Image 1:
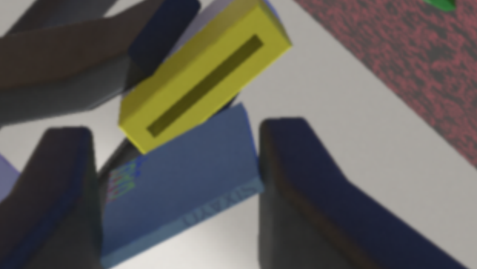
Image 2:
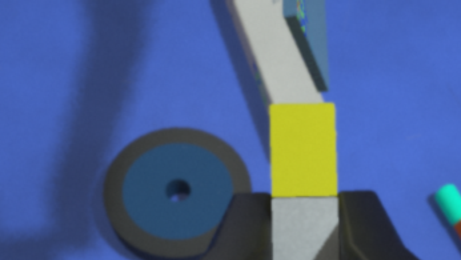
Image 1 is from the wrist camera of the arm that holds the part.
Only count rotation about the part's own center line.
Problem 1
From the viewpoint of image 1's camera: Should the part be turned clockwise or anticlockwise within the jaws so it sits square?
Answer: Clockwise

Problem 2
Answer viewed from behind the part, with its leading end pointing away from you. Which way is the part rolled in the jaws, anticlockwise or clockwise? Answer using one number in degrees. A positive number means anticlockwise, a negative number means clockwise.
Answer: 27
